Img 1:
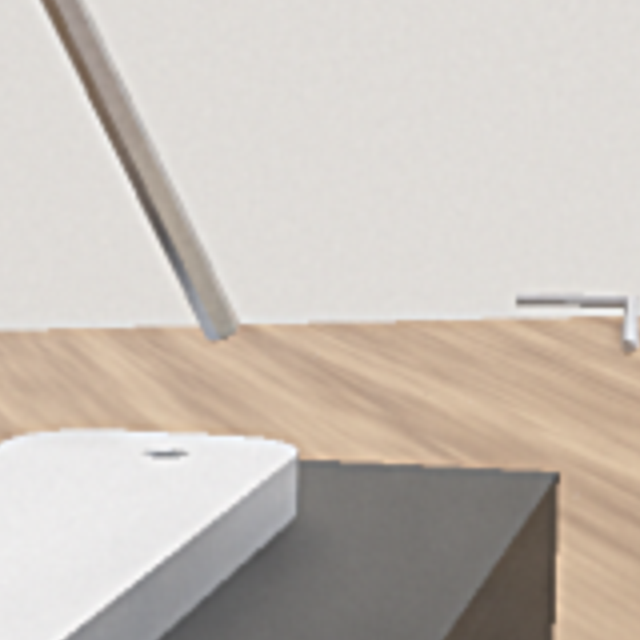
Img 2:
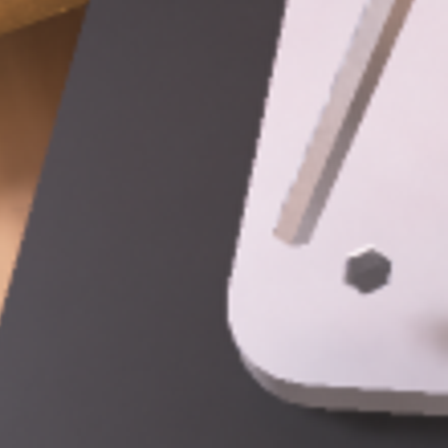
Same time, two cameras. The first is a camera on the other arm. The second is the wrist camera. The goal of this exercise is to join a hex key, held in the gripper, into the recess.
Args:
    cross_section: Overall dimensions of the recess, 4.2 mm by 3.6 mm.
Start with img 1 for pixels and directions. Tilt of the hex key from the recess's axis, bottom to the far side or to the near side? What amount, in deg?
far side, 17°

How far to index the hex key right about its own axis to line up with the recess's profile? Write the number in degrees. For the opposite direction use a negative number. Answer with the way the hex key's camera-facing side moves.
-1

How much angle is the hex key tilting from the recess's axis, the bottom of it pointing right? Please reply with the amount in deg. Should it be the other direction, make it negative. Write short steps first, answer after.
Bottom at [224, 333]
20 mm back along its center line: [128, 135]
If it were straight, that would be at [225, 103]
The difference has a component of 96.7 px left
At about 11.74 px/mm, that's 96.7 / 11.74 = 8.2 mm
Its upper end leans asin(8.2 / 20) = 24° that way, so its bottom points right
=> 24

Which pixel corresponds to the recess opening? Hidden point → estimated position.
[165, 453]

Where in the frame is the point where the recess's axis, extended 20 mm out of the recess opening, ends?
[165, 226]

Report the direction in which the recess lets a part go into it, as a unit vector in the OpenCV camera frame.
[-0.01, 0.98, 0.19]

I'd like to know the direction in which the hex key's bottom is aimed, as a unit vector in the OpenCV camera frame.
[0.38, 0.81, 0.44]

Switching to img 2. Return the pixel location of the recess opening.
[368, 269]

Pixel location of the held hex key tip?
[291, 233]

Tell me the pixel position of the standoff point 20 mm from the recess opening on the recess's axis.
[345, 160]

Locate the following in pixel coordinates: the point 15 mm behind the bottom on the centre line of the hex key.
[349, 96]

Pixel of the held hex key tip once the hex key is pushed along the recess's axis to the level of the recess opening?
[307, 287]

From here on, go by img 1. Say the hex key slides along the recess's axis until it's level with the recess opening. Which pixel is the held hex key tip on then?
[223, 452]

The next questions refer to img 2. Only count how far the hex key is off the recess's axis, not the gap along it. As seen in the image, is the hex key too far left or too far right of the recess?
Too far left

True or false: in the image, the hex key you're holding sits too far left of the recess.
True
